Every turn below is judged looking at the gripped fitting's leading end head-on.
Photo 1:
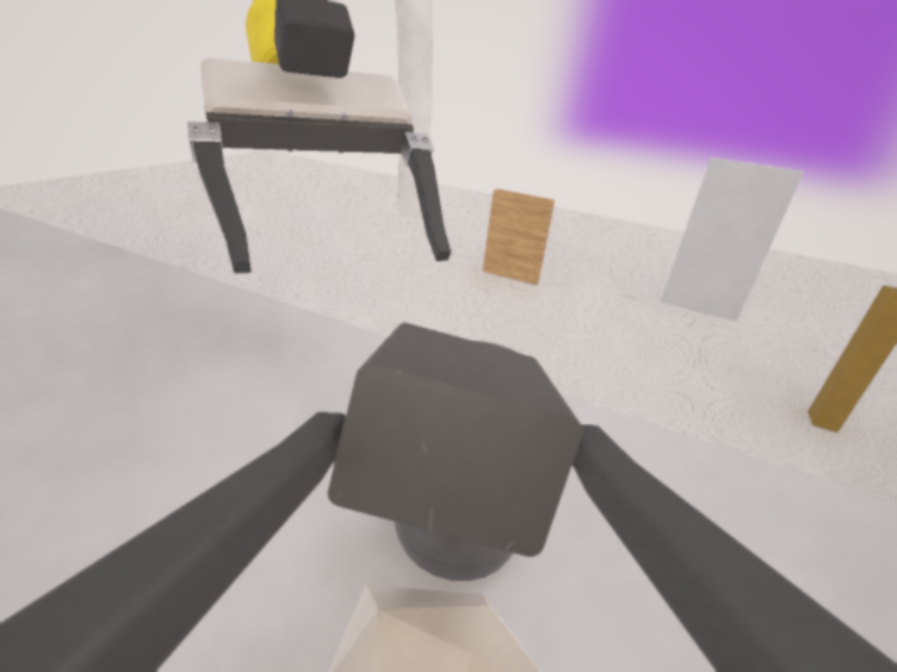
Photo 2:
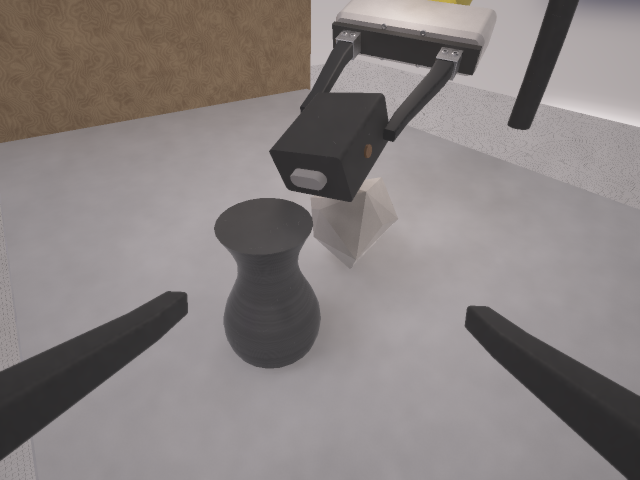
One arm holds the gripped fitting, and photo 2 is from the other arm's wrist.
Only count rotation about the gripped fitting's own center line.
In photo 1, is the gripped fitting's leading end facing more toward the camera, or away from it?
away
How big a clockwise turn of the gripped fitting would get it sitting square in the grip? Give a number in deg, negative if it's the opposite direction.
13.0
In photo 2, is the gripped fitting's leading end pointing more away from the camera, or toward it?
toward
